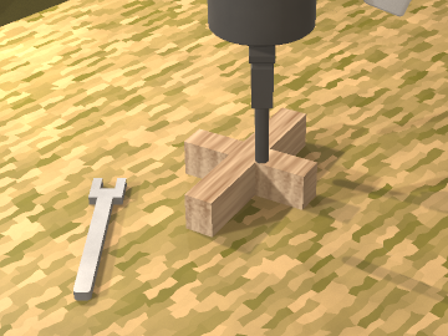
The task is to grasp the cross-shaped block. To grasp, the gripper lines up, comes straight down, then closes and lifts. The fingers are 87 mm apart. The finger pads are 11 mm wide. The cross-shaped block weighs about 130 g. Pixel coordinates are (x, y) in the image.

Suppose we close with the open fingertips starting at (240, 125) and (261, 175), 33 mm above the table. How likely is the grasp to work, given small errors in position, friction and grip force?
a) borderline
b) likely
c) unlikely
a
